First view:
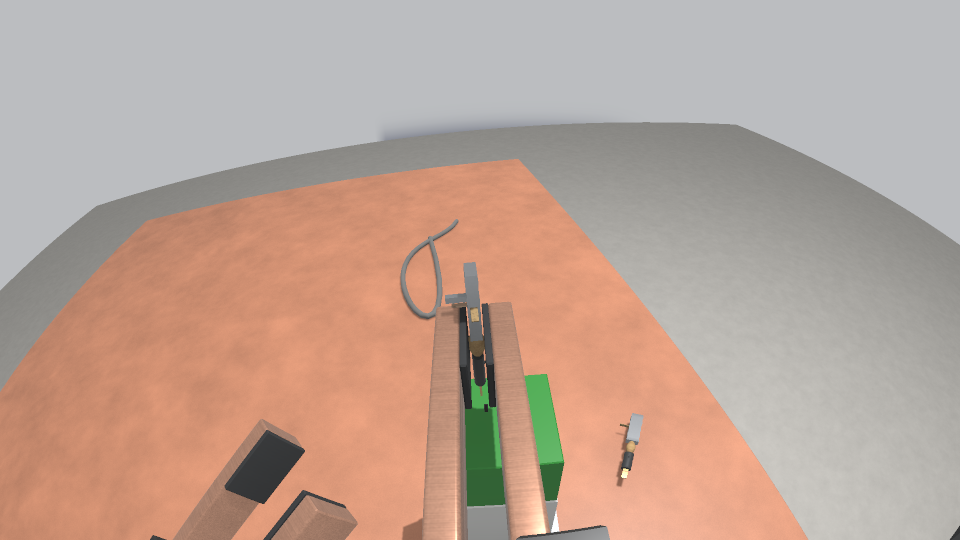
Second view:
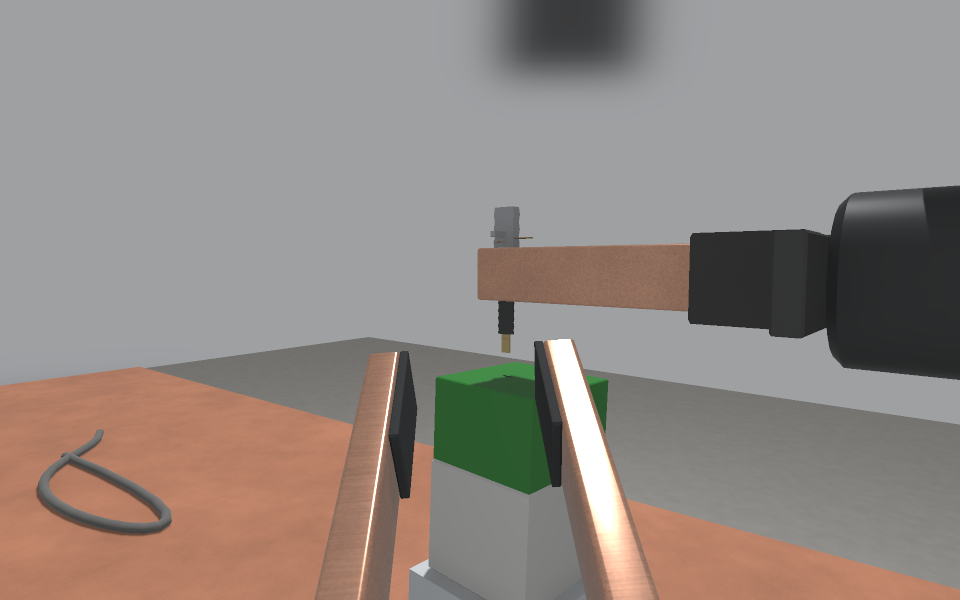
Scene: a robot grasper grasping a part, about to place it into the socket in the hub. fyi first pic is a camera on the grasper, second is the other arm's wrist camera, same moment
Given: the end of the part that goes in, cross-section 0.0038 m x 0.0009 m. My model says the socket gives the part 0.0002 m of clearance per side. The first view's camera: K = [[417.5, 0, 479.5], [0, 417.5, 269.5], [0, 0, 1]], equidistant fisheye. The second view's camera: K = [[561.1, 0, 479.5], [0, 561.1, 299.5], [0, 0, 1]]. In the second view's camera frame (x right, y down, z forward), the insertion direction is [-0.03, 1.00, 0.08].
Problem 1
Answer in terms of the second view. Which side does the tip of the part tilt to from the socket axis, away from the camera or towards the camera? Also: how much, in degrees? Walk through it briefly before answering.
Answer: If it were straight, the part would be seen about 80° from end-on
It's seen about 81° from end-on
Its upper end leans 81 - 80 = 1° away from the camera, so its tip points towards the camera
Answer: 1 deg towards

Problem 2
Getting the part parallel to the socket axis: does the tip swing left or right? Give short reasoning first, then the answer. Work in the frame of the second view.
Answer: Tip at (505,352)
50 mm back along its center line: (506,226)
If it were straight, that would be at (510,226)
The difference has a component of 4.0 px left
At about 2.54 px/mm, that's 4.0 / 2.54 = 1.6 mm
Its upper end leans asin(1.6 / 50) = 2° that way, so its tip points right
Answer: Left

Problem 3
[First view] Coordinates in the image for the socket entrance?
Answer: (486,407)

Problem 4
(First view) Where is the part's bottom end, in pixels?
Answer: (481,392)

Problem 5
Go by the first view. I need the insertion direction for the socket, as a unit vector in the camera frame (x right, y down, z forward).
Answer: [0.05, 0.85, 0.53]

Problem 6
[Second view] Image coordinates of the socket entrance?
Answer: (507,376)

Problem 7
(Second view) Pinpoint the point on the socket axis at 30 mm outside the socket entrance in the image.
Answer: (510,302)

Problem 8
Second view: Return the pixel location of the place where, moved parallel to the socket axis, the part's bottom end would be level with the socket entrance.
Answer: (504,376)

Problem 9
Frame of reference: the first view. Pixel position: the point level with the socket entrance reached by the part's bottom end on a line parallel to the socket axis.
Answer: (482,408)
